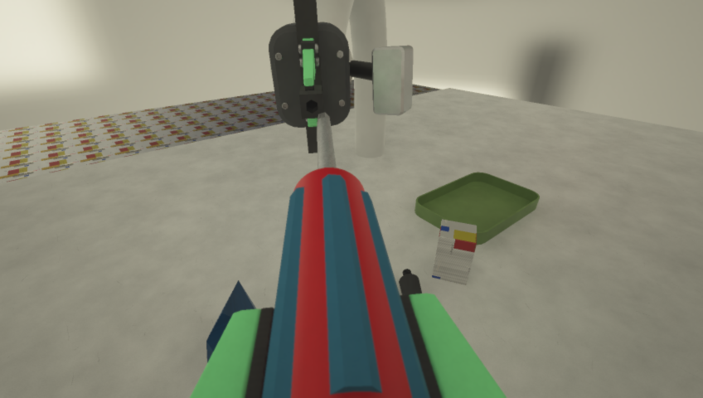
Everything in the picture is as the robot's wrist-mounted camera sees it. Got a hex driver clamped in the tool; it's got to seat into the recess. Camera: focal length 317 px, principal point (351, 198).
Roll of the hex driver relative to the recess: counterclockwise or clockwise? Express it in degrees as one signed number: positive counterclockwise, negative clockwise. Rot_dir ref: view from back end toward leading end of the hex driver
-16
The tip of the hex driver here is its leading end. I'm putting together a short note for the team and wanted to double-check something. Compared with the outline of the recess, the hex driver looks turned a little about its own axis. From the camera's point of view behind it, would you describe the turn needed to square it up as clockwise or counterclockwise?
Counterclockwise
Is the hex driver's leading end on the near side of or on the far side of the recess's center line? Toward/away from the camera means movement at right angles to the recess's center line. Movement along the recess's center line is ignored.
far side
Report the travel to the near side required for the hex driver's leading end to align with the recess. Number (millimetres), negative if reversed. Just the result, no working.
5.9
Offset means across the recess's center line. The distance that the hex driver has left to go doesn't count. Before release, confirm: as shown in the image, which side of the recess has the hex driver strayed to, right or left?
Right
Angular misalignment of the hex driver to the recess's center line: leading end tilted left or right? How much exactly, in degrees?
0 degrees
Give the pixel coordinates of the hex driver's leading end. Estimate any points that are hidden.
(323, 118)
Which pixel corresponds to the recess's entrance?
(311, 106)
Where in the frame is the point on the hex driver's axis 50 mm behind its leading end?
(325, 153)
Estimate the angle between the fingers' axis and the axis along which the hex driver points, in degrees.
0 degrees
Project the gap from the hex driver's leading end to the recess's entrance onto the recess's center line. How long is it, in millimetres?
Unclear when looking along the axis: roughly 0 to 9 mm. A side view would settle it.
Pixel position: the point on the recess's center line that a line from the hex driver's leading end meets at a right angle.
(311, 107)
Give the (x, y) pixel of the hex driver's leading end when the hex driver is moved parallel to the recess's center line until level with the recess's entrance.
(323, 117)
